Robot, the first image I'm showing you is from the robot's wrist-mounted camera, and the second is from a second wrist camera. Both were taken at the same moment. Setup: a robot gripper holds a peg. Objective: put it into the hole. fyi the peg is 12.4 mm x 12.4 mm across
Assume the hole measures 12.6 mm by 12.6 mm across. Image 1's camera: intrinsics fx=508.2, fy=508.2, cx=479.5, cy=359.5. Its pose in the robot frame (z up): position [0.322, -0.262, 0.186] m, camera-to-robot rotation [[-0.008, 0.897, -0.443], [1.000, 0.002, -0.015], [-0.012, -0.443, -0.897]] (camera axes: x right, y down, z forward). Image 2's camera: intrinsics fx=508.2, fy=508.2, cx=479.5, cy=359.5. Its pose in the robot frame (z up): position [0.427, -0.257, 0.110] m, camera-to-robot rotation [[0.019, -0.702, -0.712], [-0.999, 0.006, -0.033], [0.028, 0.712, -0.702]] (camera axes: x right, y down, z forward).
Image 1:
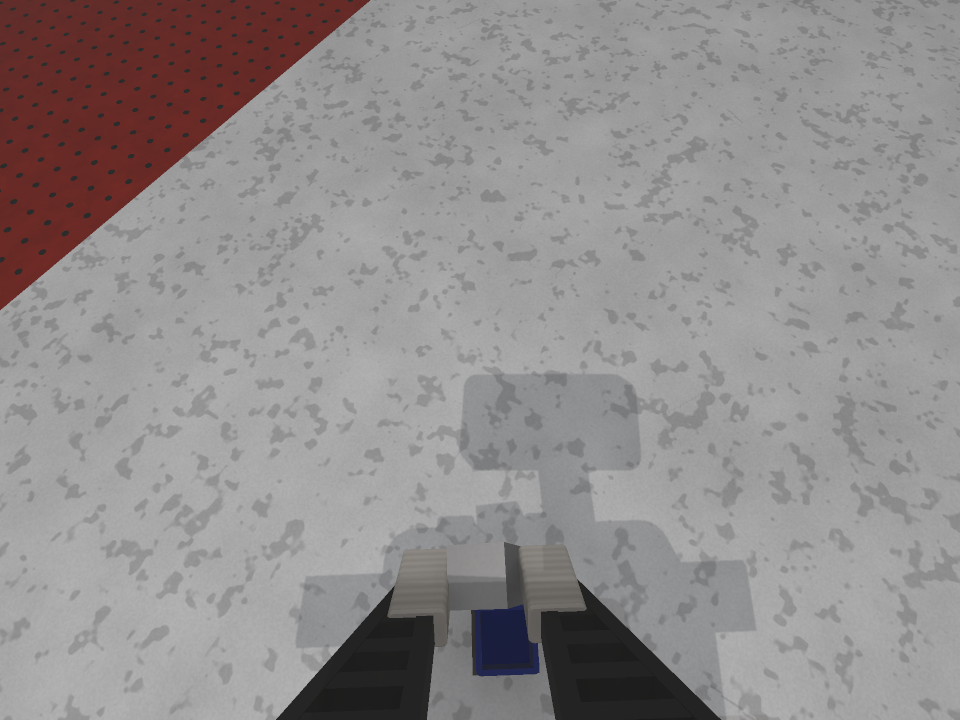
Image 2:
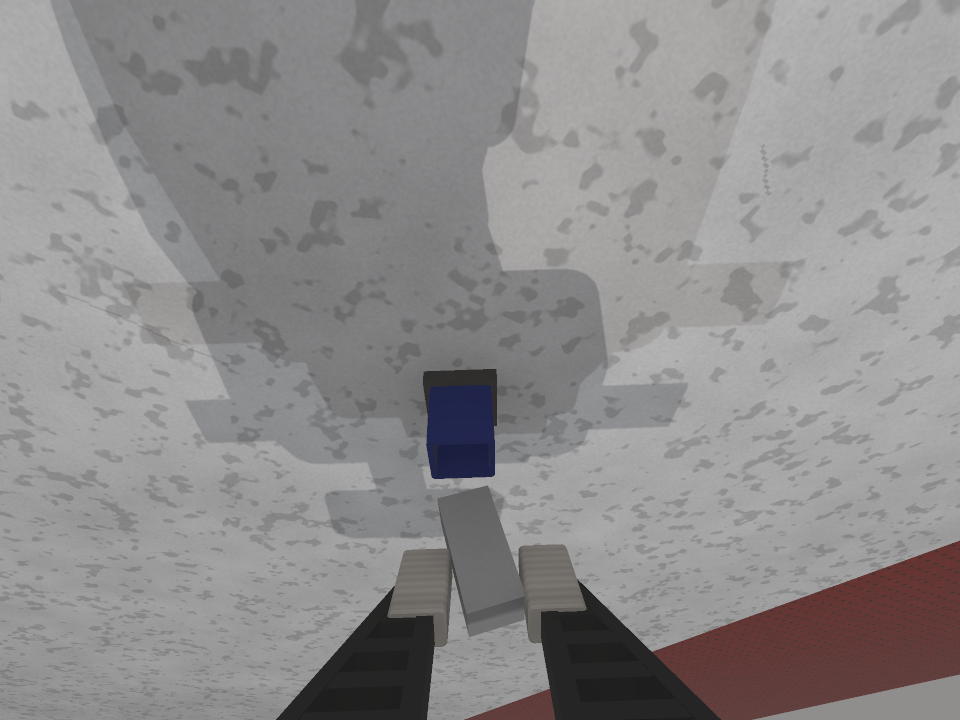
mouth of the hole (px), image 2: (461, 460)
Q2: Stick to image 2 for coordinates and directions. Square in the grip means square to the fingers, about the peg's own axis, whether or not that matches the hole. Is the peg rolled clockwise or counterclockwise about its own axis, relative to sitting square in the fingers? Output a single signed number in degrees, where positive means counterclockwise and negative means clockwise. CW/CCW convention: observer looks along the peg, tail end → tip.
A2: 0
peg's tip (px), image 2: (464, 506)
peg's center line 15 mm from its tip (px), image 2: (480, 563)
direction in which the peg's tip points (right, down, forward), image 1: [0.26, 0.38, 0.89]
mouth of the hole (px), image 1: (506, 639)
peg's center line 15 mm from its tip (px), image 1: (490, 575)
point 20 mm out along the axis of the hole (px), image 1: (509, 643)
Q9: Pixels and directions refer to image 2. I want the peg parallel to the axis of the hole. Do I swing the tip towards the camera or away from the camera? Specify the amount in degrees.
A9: 4° towards
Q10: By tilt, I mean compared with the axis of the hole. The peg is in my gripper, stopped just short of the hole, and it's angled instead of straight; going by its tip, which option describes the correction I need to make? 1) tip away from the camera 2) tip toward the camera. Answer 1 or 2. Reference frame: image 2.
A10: 2
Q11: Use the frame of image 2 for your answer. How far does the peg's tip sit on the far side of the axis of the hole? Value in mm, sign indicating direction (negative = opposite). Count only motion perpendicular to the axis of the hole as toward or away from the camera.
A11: 14
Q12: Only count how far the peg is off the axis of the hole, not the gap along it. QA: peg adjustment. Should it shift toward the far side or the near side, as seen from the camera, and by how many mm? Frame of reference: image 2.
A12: Near side, 14 mm
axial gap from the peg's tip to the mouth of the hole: 4 mm
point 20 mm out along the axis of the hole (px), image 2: (462, 544)
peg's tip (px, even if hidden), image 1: (504, 575)
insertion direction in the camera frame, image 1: [0.01, 0.44, 0.90]
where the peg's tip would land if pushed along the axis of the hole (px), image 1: (503, 576)
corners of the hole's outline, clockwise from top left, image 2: (432, 445), (489, 443), (489, 474), (436, 476)
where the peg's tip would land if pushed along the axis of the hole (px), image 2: (464, 492)
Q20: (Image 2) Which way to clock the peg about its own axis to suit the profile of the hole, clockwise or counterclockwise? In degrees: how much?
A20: 0°
